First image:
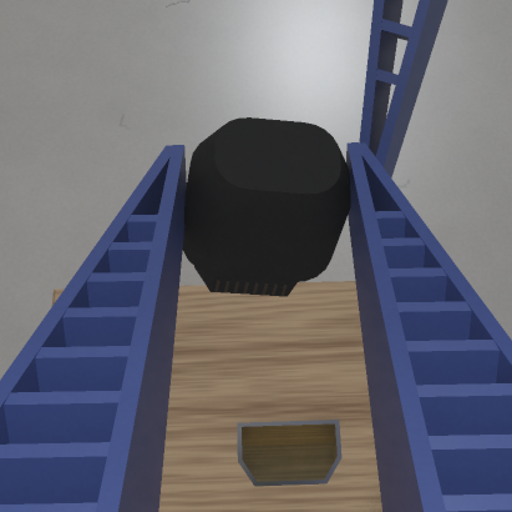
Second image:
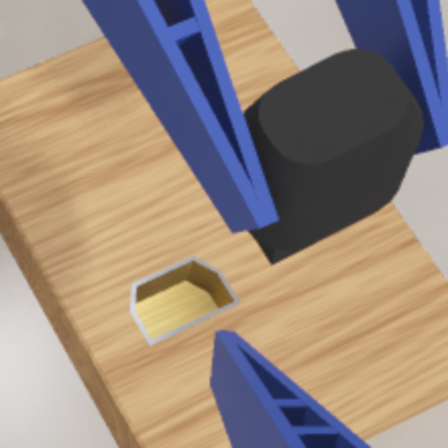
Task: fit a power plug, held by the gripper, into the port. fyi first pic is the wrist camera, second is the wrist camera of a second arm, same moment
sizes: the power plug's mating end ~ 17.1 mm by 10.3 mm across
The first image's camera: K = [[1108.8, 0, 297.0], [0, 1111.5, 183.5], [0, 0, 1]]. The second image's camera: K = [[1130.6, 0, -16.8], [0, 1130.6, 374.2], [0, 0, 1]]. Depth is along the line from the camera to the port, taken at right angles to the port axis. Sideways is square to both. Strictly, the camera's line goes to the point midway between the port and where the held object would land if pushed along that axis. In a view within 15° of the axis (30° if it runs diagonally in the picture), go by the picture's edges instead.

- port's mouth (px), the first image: (289,452)
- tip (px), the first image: (248,266)
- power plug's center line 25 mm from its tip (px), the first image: (273,173)
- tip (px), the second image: (305,211)
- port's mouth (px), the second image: (179,296)
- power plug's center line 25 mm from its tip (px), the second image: (328,123)
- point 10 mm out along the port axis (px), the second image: (187,273)
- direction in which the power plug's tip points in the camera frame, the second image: [0.16, 0.30, 0.94]
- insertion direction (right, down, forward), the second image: [0.01, 0.35, 0.94]
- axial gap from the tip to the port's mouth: 46.2 mm
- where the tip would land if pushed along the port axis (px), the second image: (240,334)
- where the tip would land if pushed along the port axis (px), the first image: (253,396)

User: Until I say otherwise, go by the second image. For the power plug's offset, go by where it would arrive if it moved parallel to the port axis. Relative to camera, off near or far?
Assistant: Near

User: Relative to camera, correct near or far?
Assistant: Far

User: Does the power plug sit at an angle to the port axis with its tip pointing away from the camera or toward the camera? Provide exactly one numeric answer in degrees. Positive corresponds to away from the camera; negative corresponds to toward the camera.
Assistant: 6

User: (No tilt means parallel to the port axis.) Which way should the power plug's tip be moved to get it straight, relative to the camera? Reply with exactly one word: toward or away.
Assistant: toward

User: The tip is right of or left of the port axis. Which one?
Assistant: right

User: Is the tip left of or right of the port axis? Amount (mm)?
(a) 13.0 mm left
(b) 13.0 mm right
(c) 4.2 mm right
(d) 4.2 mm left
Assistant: b

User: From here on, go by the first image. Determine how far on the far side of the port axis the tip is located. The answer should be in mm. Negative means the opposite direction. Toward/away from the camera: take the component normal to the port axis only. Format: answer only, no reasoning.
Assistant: 11.4
